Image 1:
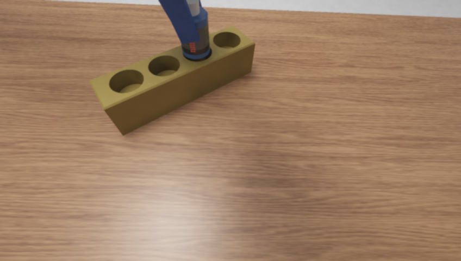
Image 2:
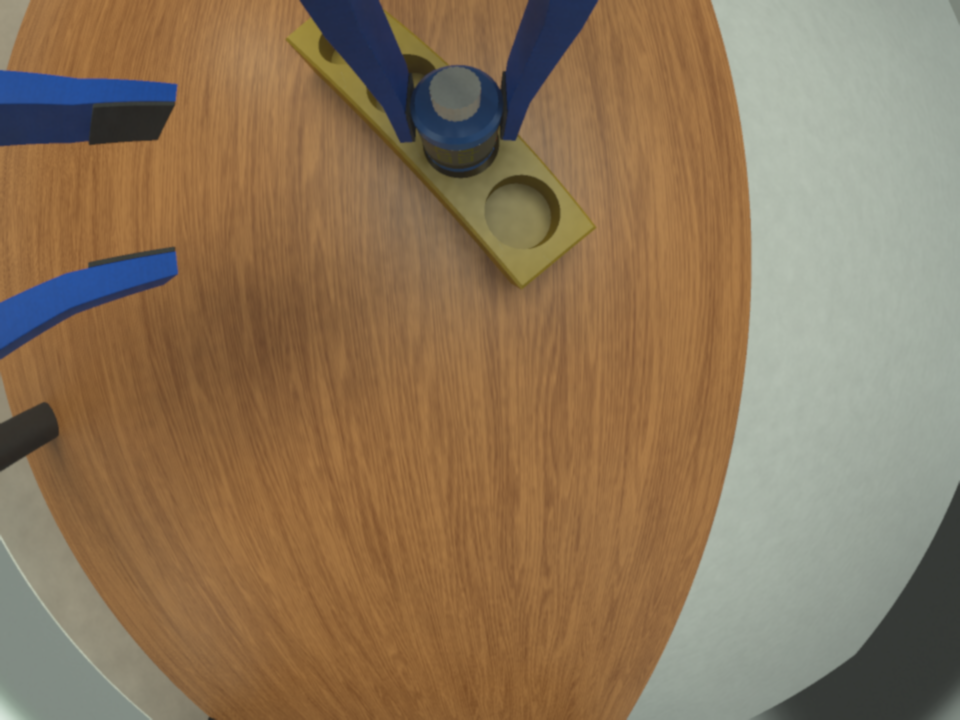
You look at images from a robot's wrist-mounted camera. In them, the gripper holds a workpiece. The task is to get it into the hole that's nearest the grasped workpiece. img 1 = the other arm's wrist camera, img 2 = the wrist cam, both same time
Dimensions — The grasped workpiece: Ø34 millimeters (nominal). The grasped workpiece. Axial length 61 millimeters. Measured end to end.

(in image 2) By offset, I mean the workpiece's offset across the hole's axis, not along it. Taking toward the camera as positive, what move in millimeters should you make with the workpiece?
1.2 mm
